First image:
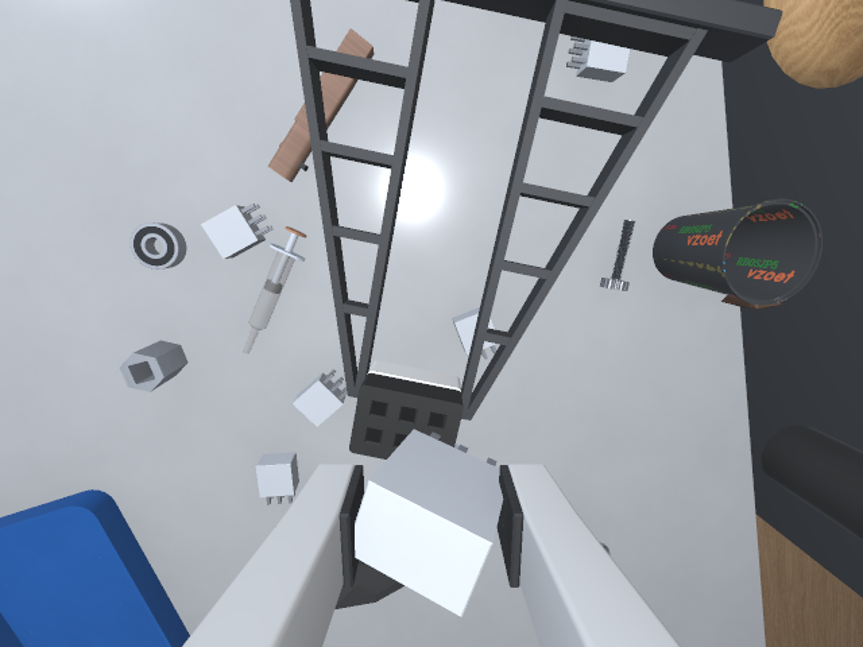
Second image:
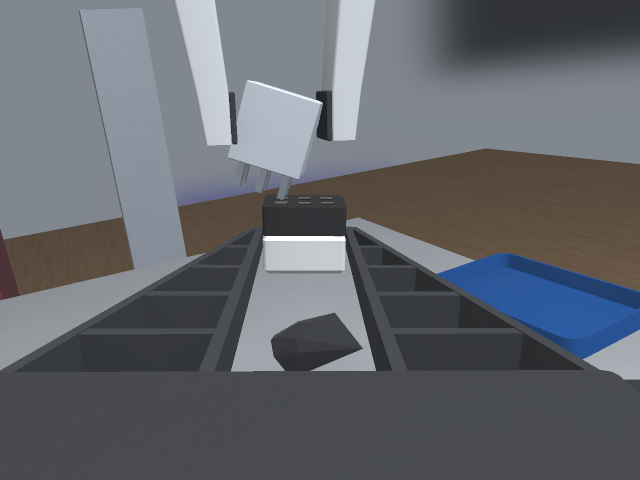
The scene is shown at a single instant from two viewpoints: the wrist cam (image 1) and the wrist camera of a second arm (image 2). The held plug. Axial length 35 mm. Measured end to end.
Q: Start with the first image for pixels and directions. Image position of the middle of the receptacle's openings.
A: (405, 429)

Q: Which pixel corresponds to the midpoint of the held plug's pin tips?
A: (457, 462)

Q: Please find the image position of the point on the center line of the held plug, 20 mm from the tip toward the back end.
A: (436, 504)

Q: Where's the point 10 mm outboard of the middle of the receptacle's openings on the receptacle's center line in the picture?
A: (401, 447)

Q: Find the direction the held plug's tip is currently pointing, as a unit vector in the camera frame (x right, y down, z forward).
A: [0.29, -0.13, 0.95]

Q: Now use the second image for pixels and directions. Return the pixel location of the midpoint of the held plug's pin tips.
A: (260, 189)

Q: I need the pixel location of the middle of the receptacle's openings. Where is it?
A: (304, 200)

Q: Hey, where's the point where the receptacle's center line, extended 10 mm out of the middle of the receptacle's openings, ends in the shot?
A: (304, 172)

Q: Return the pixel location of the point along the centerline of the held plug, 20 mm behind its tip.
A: (275, 135)

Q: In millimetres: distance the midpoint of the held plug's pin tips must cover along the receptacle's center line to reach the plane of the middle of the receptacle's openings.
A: 2.8 mm

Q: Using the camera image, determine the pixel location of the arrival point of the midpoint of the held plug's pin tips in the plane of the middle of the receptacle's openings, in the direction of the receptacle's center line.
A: (261, 197)

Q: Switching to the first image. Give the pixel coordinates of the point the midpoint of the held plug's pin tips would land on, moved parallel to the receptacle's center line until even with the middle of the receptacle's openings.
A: (457, 457)

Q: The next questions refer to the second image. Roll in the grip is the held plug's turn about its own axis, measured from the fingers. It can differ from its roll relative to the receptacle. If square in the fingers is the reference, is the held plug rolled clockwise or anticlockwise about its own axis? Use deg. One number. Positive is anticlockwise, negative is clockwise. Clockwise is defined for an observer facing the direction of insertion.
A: -19

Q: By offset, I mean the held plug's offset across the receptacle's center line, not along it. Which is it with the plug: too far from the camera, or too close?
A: Too far from the camera, 5.9 mm.

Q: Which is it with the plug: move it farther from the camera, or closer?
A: Move it closer to the camera, 5.9 mm.

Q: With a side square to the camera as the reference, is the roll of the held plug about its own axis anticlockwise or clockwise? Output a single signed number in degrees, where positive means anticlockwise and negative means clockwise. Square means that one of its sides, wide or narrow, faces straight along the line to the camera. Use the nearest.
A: -8

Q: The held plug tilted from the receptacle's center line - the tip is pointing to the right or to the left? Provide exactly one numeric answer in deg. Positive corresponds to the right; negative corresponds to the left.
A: -16

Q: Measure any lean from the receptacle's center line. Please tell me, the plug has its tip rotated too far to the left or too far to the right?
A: Too far to the left.

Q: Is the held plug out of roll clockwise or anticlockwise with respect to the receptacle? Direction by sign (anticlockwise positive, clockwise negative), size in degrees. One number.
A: -6

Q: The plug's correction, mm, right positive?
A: 15.3 mm

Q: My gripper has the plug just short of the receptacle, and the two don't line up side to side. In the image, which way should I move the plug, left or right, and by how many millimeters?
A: Right, 15.3 mm
